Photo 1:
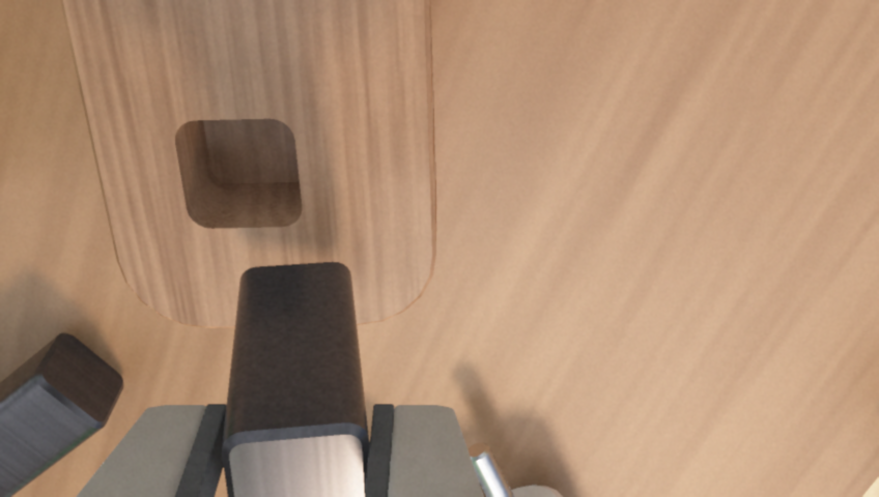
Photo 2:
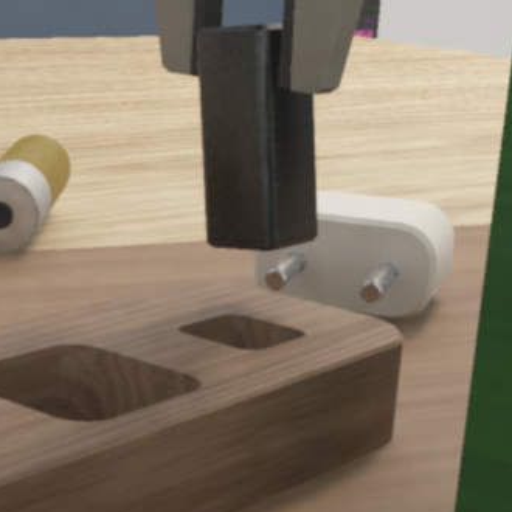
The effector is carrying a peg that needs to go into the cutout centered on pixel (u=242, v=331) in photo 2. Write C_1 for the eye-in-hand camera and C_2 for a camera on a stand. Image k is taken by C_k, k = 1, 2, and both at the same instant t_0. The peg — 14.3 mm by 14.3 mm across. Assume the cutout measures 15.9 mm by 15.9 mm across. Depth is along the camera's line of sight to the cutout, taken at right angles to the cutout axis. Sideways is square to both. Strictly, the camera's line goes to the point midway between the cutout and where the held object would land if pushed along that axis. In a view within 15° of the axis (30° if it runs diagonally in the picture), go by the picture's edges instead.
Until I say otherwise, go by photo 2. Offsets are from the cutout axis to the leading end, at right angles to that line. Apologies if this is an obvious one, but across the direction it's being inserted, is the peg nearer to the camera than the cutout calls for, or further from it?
further

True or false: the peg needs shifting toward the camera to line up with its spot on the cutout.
True

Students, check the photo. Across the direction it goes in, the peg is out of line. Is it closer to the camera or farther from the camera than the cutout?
Farther

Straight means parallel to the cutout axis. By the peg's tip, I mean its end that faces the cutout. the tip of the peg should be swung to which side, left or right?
left

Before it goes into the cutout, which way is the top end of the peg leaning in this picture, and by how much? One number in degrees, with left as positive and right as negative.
6.7°

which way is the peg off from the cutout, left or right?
right

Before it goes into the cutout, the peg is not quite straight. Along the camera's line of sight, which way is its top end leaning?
Away from the camera

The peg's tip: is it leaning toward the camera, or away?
toward

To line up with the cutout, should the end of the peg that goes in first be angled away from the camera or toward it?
away
